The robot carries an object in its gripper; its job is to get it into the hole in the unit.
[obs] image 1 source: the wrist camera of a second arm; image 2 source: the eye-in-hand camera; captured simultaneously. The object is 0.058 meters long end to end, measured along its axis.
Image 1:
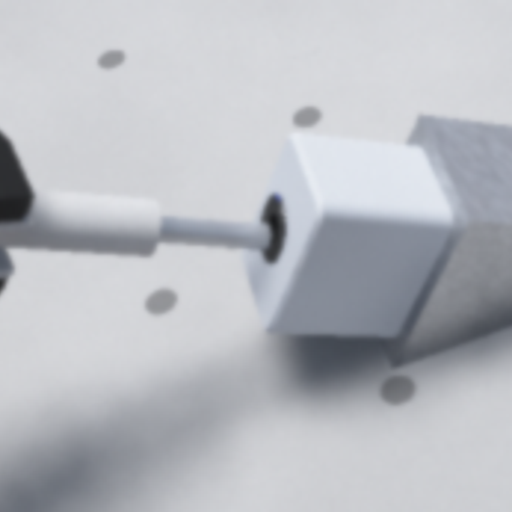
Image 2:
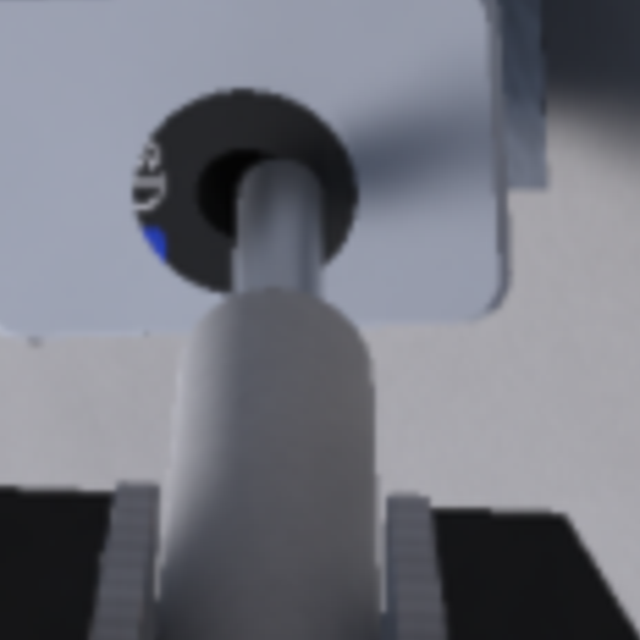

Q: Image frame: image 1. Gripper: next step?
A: Shift the object 1.3 mm toward the top of the picture and 1.1 mm to the near side. Then push it straight in.
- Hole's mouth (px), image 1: [273, 228]
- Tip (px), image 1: [268, 237]
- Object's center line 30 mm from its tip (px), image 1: [67, 222]
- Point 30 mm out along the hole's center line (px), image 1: [71, 214]
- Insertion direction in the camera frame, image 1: [0.86, 0.06, 0.51]
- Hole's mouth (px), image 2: [245, 193]
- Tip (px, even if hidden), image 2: [280, 192]
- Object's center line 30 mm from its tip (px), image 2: [271, 527]
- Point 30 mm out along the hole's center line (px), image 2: [227, 523]
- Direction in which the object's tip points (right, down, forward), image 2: [0.06, -0.24, 0.97]
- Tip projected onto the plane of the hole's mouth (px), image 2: [280, 190]
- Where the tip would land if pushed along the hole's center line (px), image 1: [269, 237]
